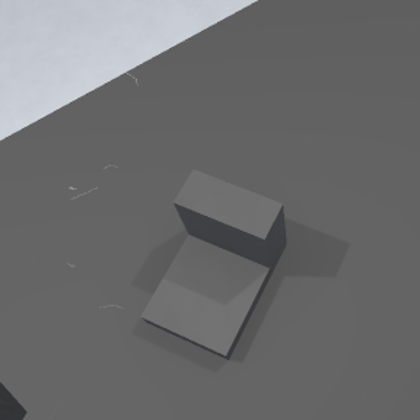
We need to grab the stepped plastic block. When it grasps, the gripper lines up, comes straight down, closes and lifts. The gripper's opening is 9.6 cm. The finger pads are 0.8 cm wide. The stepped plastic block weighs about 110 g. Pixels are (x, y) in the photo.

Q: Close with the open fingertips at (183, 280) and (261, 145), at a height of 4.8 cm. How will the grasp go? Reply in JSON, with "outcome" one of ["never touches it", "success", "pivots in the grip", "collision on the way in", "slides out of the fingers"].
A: {"outcome": "success"}
